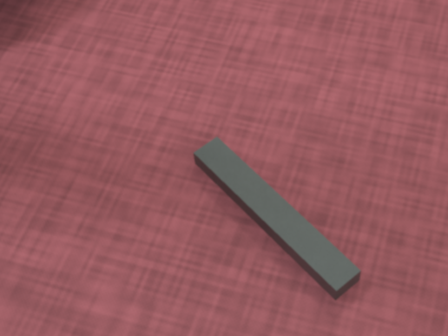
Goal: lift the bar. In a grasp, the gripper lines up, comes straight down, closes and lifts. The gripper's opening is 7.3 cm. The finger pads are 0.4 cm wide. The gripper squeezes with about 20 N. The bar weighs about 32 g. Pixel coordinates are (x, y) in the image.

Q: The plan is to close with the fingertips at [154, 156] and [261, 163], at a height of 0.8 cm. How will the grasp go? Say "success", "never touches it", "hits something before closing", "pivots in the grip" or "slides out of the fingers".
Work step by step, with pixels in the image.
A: Way in: clear.
The fingers overlap it by 0.4 cm from their tips.
They meet a corner or a slope.
That's too steep for friction to hold.
Answer: slides out of the fingers
